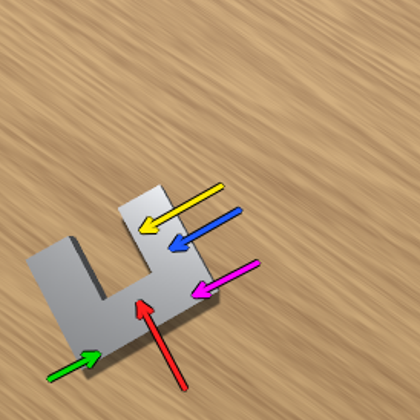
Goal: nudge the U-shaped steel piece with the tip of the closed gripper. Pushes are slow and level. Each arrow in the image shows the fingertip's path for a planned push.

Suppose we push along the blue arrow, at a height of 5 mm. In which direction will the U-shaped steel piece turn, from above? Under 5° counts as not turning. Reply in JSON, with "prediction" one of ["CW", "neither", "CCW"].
{"prediction": "neither"}
